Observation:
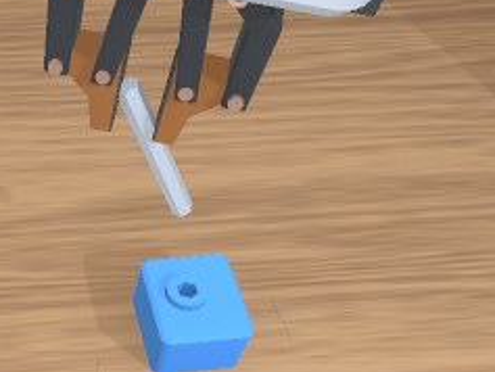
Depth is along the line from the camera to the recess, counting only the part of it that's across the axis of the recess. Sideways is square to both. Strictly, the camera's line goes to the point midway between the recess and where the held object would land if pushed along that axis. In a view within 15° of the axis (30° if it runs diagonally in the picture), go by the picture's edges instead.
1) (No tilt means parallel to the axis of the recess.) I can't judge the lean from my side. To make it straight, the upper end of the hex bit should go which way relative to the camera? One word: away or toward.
away
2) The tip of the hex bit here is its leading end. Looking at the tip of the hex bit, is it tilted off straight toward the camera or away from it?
Away
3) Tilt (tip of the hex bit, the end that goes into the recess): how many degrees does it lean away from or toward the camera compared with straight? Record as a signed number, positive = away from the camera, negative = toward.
13°
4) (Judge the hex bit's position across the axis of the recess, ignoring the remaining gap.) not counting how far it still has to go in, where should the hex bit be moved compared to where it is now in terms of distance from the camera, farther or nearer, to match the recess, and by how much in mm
nearer, 5.4 mm
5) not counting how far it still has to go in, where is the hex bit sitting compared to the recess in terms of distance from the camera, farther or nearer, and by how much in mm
farther, 5.4 mm
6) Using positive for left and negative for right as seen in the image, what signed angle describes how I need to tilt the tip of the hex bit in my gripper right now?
26°
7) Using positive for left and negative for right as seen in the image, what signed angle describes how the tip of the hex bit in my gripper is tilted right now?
-26°
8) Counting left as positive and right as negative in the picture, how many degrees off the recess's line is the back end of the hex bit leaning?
26°
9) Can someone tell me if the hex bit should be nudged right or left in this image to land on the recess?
It should be nudged right.
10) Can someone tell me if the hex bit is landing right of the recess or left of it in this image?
It's landing left of it.
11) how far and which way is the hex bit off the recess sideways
11.9 mm left
